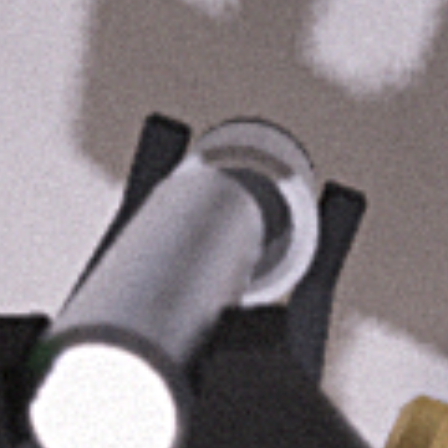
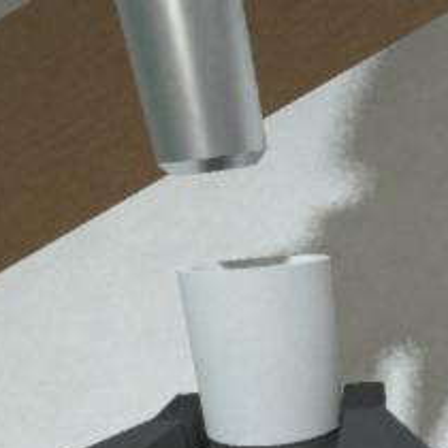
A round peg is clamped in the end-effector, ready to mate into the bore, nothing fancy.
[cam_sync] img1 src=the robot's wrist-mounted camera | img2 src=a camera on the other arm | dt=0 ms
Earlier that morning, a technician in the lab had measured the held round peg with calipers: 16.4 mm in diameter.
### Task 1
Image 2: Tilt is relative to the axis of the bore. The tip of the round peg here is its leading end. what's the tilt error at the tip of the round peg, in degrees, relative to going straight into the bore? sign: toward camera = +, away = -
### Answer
-6°

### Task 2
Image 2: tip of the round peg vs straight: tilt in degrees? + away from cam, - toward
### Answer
+6°

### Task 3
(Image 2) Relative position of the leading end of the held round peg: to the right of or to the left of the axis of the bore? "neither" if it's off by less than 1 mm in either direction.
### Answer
Left

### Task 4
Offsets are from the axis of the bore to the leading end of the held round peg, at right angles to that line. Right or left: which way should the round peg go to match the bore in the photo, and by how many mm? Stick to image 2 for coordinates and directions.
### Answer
Right, 3.7 mm

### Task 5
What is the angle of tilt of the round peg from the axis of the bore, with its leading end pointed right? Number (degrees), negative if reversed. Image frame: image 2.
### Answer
4

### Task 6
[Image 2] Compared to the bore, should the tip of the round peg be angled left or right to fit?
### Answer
Left.

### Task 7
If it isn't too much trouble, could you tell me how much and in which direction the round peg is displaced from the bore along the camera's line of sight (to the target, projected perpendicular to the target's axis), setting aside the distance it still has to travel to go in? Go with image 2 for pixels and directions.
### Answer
2.4 mm away from the camera

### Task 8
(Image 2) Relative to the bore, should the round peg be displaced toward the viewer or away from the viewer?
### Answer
Toward the viewer

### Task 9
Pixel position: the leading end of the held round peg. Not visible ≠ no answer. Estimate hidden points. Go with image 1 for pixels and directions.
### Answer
[205, 227]

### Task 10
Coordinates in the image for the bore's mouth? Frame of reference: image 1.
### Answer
[236, 228]

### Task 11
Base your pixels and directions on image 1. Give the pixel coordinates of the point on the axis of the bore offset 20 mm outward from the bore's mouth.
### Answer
[226, 260]

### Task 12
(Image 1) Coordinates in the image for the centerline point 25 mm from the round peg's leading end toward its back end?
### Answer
[170, 290]

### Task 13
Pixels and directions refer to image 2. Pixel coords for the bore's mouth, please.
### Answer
[253, 262]

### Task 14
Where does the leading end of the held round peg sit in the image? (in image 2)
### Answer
[215, 169]

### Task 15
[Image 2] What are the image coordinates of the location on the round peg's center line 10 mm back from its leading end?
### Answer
[198, 89]

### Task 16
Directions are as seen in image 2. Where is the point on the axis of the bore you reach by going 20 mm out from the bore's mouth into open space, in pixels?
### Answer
[233, 112]

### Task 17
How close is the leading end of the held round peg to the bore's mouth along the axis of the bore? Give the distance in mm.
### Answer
13.3 mm

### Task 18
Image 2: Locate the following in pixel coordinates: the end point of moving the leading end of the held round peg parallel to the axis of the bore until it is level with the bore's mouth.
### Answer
[230, 263]

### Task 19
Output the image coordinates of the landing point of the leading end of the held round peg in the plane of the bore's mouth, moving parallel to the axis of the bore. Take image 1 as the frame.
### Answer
[213, 208]

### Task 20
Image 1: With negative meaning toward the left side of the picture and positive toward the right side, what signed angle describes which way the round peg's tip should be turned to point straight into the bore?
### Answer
-4°

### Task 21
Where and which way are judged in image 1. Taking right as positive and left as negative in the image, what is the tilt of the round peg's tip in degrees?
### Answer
4°
